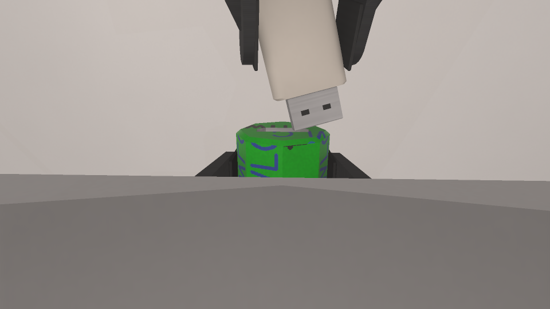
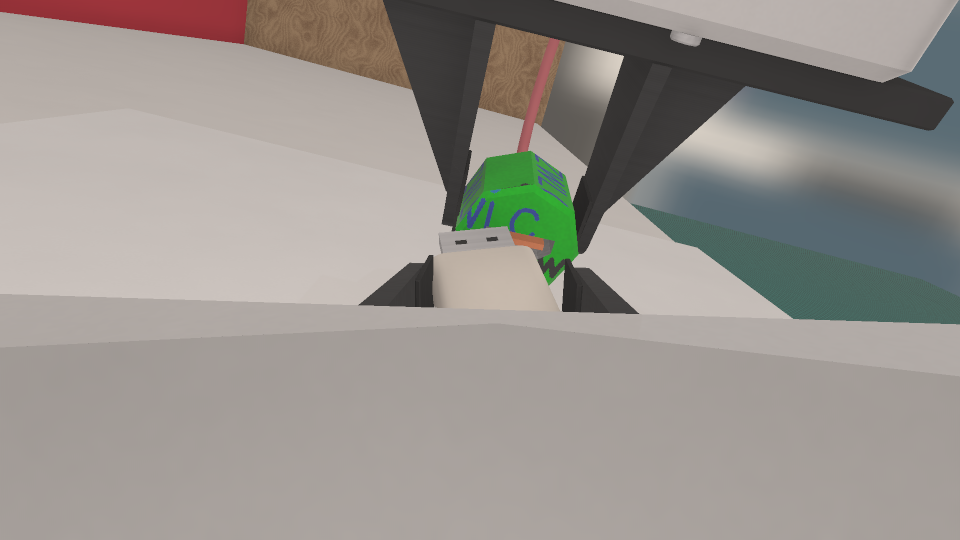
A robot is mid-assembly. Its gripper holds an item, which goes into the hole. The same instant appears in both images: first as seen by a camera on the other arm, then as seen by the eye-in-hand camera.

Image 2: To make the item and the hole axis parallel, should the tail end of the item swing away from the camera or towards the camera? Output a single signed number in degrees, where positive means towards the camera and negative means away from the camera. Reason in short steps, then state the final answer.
Tip at (473, 237)
20 mm back along its center line: (492, 302)
If it were straight, that would be at (466, 294)
The difference has a component of 9.1 px away from the camera
At about 4.72 px/mm, that's 9.1 / 4.72 = 1.9 mm
Its tail end leans asin(1.9 / 20) = 5° that way, so its tip points towards the camera
So: 5
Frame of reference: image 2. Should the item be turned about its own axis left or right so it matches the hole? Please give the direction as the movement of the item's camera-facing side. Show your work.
Across its tip, its midline runs from (438, 241) to (506, 234)
Matched to the hole, that would run from (439, 235) to (505, 240)
So it's rolled about 12° left
So: right
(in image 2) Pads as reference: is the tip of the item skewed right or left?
left
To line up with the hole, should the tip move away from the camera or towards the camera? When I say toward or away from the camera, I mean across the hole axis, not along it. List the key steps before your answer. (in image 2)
Image 2: tip at (473, 237), hole at (517, 244)
Image 1: tip at (316, 124), hole at (282, 129)
Let g be the gap along the axis, d the offset away from image 2's camera, and s the offset to the right in image 2
s ≈ -9.3 mm
In image 2 it looks -1.6 mm out along the axis: 0.49 g + 0.87 d + 0.08 s = -1.6
In image 1 it looks 1.7 mm out along the axis: 0.98 g + 0.21 d - 0.04 s = 1.7
Solving: g = 1.8 mm, d = -2.0 mm
So: away
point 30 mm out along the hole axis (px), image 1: (284, 13)
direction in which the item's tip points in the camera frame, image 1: [0.24, 0.94, 0.24]
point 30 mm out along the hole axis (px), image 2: (520, 336)
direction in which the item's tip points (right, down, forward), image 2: [-0.18, -0.61, 0.77]
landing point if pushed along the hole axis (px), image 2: (473, 233)
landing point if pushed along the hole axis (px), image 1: (316, 130)
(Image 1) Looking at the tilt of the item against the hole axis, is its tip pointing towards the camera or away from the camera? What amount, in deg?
towards, 2 degrees
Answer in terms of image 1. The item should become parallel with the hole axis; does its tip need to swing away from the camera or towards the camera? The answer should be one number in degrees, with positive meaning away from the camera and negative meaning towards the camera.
2
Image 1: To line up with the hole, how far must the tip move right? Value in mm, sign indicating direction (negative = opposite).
-9.5
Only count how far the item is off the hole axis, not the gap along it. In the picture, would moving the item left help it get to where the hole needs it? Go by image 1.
Yes
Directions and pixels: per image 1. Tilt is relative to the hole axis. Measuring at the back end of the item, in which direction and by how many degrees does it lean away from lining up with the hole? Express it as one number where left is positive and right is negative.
+14°
